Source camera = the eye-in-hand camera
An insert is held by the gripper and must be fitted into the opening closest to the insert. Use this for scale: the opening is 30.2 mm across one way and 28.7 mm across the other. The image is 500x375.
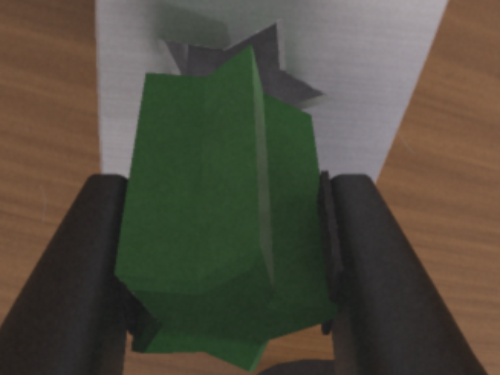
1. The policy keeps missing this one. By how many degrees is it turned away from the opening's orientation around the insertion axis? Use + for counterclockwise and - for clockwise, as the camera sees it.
6°

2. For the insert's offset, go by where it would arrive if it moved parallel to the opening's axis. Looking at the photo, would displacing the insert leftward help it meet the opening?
No

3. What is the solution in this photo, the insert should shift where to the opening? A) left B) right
B

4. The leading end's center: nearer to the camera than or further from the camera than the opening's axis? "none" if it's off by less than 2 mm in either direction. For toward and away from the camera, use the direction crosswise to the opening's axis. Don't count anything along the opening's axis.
none

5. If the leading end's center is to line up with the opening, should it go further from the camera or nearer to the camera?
nearer

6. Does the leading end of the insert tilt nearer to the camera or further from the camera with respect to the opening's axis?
further

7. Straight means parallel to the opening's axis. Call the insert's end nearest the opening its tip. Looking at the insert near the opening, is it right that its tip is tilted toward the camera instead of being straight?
No

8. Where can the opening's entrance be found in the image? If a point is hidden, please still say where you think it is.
(235, 91)

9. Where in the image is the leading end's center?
(222, 110)

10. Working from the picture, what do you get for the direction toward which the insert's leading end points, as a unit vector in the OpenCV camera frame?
[0.00, -0.60, 0.80]

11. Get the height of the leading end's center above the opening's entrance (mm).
3.5 mm

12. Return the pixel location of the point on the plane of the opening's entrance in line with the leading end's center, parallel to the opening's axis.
(222, 96)
